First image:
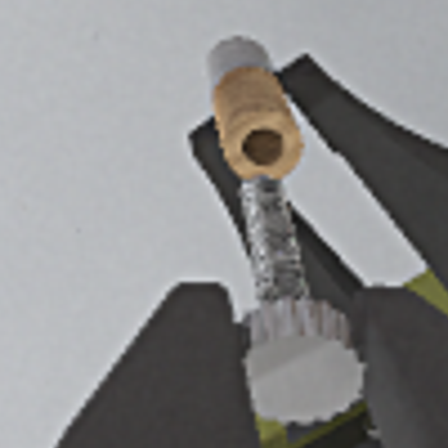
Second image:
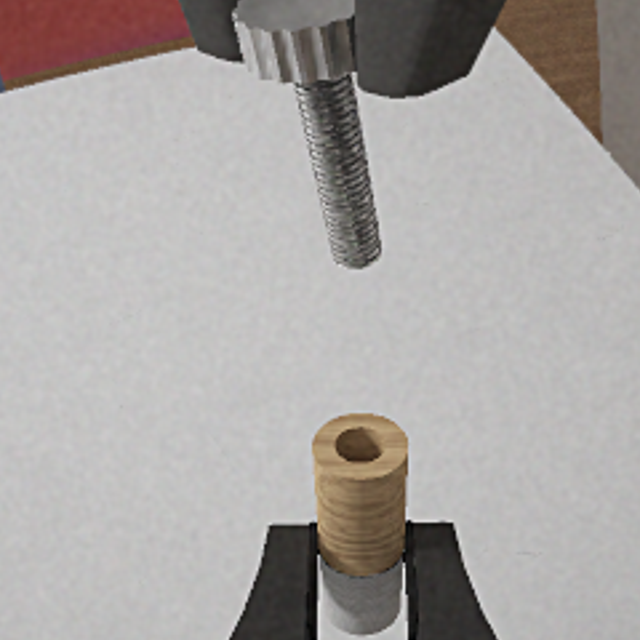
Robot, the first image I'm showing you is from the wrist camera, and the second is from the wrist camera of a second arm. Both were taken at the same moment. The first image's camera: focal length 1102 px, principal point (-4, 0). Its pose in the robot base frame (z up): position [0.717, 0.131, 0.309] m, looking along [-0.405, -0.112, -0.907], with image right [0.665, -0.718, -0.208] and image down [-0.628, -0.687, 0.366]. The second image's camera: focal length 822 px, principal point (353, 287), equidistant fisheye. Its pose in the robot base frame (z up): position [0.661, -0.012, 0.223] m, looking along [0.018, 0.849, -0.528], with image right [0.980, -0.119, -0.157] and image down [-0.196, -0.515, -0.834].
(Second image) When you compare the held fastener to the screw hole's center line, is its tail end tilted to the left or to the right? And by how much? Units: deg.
8° left
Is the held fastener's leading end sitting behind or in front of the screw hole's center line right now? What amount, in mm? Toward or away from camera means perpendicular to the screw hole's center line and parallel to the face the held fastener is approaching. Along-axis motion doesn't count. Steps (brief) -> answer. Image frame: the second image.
The second image: leading end at (357, 253), screw hole at (360, 444)
The first image: leading end at (262, 191), screw hole at (263, 146)
Let g be the gap along the axis, d the offset away from the second image's camera, and s the offset to the right in the second image
s ≈ -0.1 mm
In the second image it looks 21.9 mm out along the axis: 0.72 g + 0.7 d = 21.9
In the first image it looks 5.6 mm out along the axis: 0.44 g - 0.85 d - 0.29 s = 5.6
Solving: g = 24.5 mm, d = 6.1 mm
Answer: 6.1 mm behind
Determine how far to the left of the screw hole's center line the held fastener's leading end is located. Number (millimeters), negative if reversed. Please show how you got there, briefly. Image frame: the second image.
Leading end at (357, 253), screw hole at (360, 444)
Gap along the axis ≈ 24.7 mm
Pushed straight in, it lands at (359, 413)
Its miss has a component of 0.4 px to the left
Scale that way ≈ 7.67 px/mm
Offset = 0.4 / 7.67 = 0.1 mm
Answer: +0.1
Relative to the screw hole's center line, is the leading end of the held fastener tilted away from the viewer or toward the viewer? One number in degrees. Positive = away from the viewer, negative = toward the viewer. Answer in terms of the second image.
+10
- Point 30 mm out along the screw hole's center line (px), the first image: (295, 242)
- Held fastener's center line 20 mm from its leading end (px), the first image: (283, 299)
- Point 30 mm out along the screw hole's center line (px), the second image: (357, 239)
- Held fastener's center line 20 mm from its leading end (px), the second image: (328, 106)
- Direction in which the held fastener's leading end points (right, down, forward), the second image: [0.15, 0.72, 0.68]
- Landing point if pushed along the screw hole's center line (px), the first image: (240, 118)
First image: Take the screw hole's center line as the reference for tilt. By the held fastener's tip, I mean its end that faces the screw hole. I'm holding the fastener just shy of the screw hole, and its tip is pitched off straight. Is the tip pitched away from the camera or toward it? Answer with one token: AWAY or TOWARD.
TOWARD
